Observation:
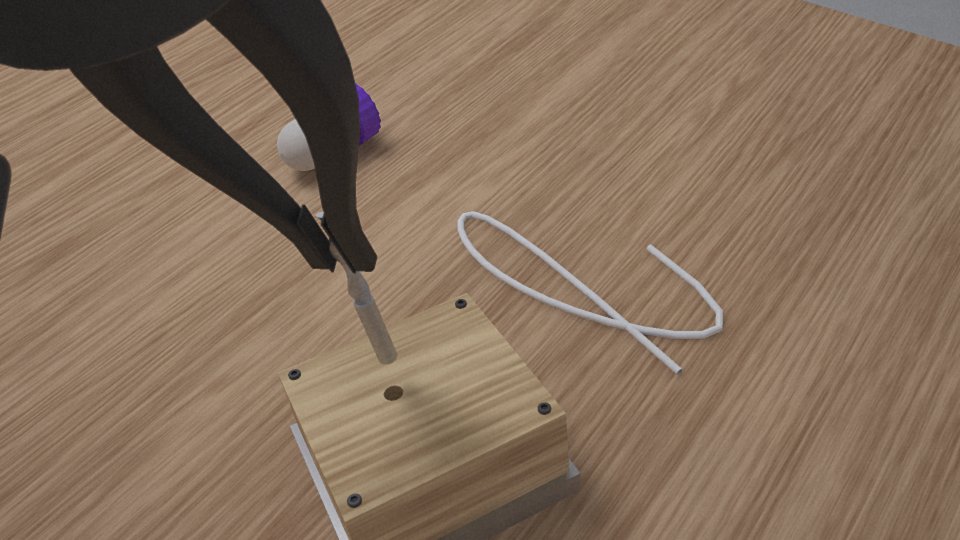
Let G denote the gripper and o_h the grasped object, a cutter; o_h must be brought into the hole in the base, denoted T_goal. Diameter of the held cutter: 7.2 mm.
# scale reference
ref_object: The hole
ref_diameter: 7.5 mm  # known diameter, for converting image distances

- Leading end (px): (388, 358)
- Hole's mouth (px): (393, 393)
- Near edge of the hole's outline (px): (395, 400)
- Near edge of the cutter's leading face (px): (390, 363)
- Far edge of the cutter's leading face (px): (387, 353)
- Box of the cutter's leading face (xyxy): [381, 352, 396, 364]
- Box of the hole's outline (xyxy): [383, 385, 403, 400]
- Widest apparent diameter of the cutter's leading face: 16 px
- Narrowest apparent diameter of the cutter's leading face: 11 px
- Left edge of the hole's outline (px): (383, 395)
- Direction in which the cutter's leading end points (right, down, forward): [0.22, 0.73, 0.64]
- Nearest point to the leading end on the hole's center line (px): (386, 367)
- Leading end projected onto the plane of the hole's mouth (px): (395, 384)
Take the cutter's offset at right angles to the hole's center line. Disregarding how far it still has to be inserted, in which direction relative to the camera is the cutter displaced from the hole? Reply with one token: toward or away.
away
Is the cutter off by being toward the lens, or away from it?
Away from the lens, 4.3 mm.
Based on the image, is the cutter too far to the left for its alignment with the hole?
No
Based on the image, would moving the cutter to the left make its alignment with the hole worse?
No
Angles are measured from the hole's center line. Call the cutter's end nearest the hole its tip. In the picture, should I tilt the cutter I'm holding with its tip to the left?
Yes
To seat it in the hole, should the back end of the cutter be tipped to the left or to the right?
right
